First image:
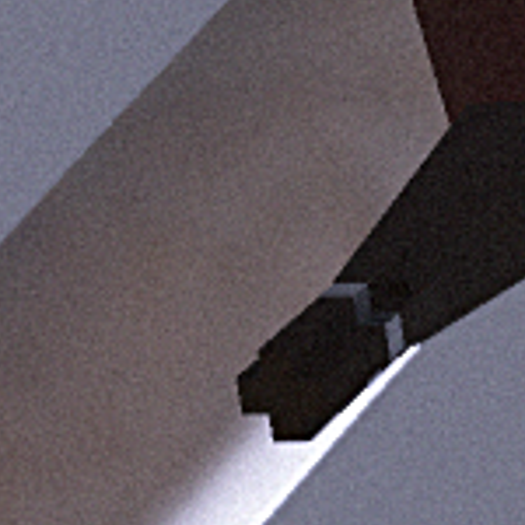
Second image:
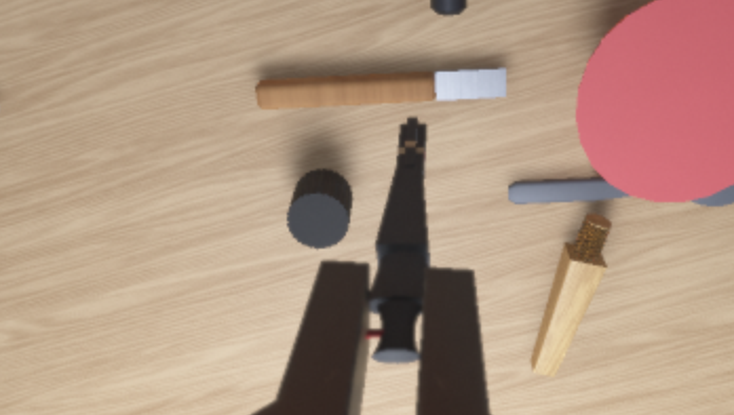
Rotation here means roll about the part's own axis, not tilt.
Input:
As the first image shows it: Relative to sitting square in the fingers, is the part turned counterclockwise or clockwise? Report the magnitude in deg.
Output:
6° clockwise
